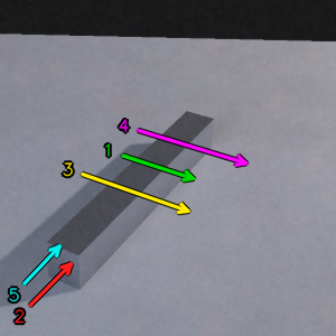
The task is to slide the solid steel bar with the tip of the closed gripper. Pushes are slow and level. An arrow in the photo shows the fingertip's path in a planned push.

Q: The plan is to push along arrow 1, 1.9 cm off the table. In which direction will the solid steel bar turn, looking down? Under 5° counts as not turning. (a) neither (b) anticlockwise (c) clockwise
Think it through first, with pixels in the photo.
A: The push goes from (123, 155) to (193, 178).
In the photo, it goes mostly right.
The center of mass is at (140, 188). Projected to the push's height, it's at (140, 183).
The push's line passes above the center of mass.
Pushing right, above the center of mass, turns it clockwise.
Answer: c
